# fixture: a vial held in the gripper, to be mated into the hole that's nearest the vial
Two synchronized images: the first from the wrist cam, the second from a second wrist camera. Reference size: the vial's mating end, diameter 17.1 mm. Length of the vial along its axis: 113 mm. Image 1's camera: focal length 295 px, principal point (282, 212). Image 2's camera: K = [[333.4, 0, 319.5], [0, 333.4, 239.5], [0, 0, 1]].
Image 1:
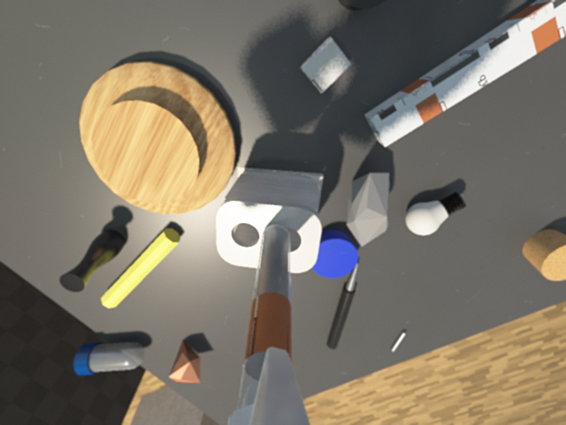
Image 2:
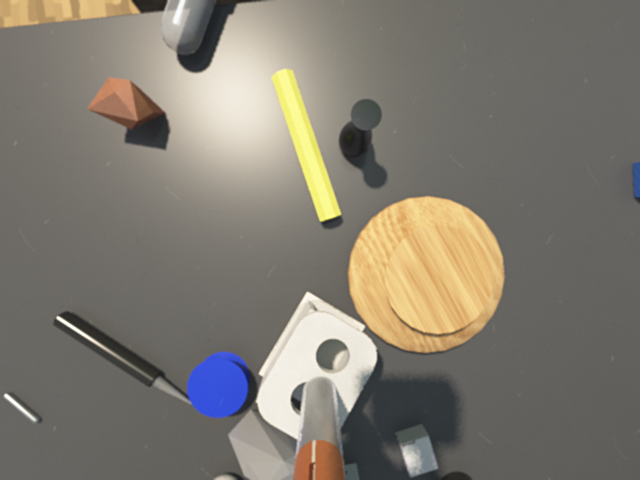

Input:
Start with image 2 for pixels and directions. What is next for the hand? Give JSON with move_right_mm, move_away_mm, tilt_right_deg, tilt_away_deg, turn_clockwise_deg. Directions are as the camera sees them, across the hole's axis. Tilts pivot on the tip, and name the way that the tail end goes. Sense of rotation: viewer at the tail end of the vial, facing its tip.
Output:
{"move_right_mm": -6.5, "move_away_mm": 3.3, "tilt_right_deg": 5, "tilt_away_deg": -3, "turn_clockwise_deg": 0}
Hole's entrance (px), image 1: (286, 240)
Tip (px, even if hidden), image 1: (276, 235)
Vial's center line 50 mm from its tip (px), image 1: (272, 296)
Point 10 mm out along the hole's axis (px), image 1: (285, 249)
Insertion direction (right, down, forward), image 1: [0.10, -0.45, 0.89]
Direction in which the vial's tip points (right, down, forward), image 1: [0.01, -0.49, 0.87]
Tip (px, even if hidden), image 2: (319, 391)
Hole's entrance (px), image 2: (307, 399)
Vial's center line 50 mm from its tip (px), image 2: (319, 453)
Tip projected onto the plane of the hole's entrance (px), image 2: (319, 391)
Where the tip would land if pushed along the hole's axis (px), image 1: (276, 234)

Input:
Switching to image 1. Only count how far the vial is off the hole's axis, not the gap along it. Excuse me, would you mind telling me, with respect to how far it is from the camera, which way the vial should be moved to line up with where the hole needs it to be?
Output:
Farther from the camera

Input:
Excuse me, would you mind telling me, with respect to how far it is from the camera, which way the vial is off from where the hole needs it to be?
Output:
Too near the camera
